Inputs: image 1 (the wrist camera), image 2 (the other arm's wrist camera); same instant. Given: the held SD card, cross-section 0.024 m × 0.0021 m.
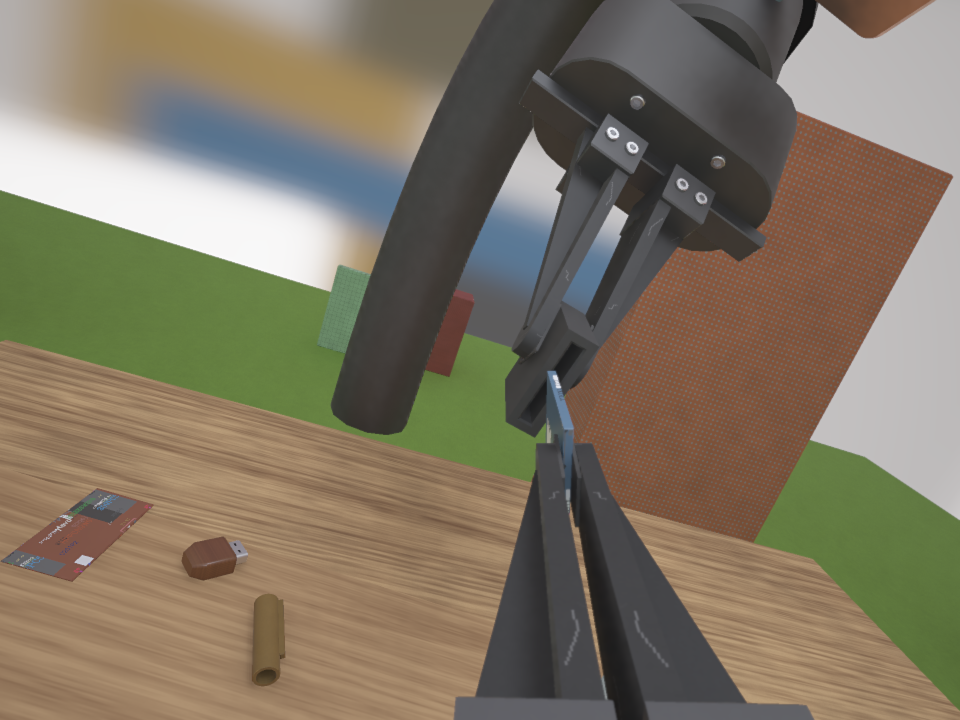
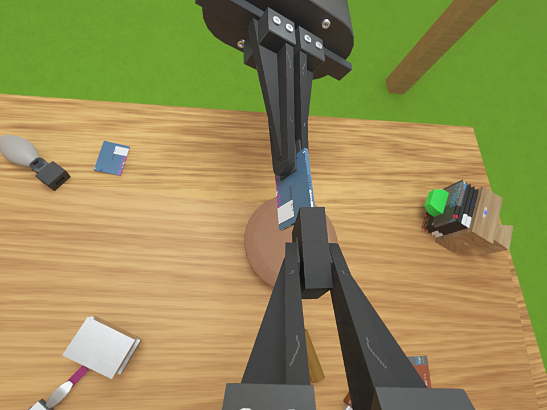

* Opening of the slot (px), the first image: (551, 385)
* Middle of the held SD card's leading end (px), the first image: (550, 411)
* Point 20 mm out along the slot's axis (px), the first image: (557, 419)
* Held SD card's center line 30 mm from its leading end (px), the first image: (565, 472)
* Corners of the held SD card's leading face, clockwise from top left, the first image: (547, 370), (555, 370), (552, 450), (545, 450)
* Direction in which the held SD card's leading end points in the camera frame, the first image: [0.00, -0.36, 0.93]
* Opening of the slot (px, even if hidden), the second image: (306, 221)
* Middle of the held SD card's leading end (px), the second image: (296, 222)
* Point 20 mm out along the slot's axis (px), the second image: (303, 179)
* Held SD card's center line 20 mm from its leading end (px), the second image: (292, 182)
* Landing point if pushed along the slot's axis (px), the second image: (296, 225)
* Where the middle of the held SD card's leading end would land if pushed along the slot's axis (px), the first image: (549, 409)
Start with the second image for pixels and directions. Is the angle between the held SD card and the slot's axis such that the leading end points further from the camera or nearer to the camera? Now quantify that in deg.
Further, 1 degree
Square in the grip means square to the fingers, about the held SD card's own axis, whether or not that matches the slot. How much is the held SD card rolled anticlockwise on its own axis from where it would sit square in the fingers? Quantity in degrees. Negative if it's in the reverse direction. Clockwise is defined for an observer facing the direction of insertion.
0
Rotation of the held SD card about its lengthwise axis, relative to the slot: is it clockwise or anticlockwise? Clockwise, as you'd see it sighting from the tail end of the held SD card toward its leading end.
Anticlockwise
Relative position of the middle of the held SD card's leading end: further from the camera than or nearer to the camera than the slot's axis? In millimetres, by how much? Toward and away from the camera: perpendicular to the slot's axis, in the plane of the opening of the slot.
Further, 6 mm
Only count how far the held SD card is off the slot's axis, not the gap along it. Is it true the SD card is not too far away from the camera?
No
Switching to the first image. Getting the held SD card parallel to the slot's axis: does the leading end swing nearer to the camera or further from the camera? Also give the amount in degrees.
Further, 1 degree
